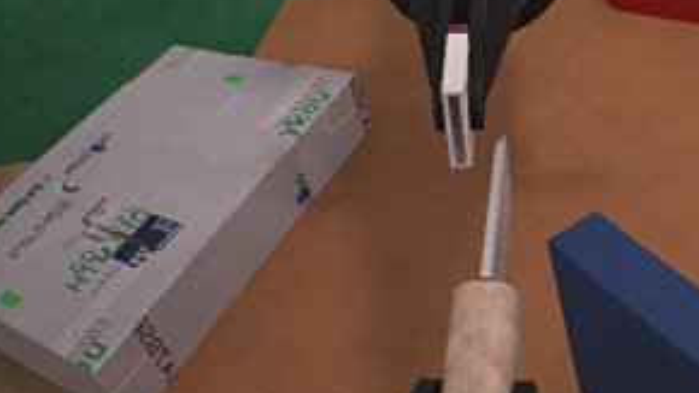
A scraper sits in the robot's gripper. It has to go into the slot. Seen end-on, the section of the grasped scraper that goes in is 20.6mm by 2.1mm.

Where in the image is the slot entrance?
(457, 130)

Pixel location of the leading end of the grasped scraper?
(505, 156)

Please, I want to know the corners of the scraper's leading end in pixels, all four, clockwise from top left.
(501, 136), (505, 136), (509, 176), (505, 176)

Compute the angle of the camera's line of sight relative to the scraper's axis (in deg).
42

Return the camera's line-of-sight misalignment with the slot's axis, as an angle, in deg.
35

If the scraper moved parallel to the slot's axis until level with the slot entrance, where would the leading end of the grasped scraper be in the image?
(504, 130)

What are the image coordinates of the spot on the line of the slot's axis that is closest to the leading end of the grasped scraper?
(455, 157)

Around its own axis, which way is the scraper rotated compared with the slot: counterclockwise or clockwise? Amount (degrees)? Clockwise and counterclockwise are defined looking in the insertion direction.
1° clockwise

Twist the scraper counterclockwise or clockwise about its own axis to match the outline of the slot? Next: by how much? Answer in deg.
1° counterclockwise

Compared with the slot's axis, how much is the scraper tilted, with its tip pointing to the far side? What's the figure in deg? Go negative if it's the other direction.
-5

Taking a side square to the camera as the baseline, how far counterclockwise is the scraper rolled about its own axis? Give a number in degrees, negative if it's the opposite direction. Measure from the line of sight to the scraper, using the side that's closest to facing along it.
+8

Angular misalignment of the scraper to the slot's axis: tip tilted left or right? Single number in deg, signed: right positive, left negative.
+5

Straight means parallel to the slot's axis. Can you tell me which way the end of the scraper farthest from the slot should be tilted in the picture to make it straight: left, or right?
Right
